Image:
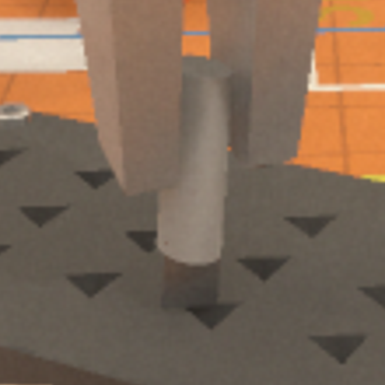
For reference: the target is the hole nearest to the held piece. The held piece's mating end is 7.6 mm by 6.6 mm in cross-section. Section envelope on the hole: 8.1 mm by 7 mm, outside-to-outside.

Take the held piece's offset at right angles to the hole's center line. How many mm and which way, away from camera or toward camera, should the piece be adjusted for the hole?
2 mm toward the camera.
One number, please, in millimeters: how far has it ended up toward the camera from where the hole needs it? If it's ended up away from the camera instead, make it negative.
-2 mm
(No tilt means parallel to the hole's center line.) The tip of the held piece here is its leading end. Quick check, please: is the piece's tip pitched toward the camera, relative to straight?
Yes
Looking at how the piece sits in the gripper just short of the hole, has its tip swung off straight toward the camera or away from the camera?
Its tip has swung 7.2° toward the camera.
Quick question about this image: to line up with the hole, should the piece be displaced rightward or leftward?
It should be displaced rightward.
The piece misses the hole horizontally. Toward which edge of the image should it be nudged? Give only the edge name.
right
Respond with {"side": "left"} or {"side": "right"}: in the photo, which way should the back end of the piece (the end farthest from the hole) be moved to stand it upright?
{"side": "left"}
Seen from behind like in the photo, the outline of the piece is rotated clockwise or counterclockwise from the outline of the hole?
clockwise
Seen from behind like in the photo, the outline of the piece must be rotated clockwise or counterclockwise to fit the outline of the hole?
counterclockwise
